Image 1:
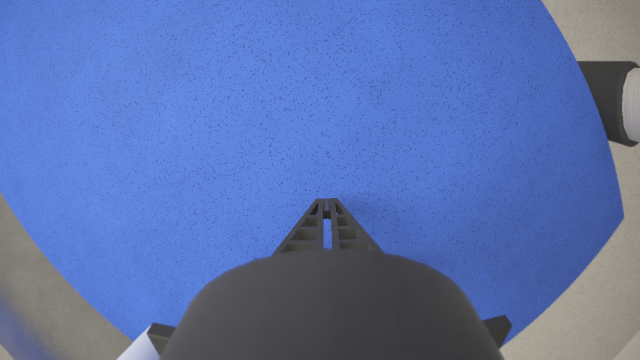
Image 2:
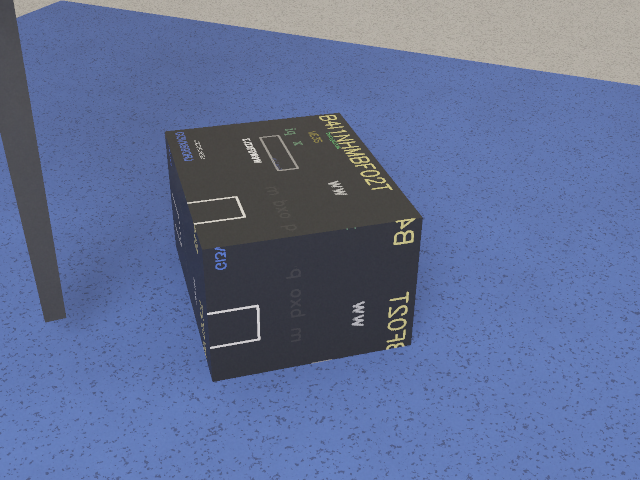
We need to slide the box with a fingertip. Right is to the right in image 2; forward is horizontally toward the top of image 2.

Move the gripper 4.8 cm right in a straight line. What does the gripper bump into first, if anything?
The box
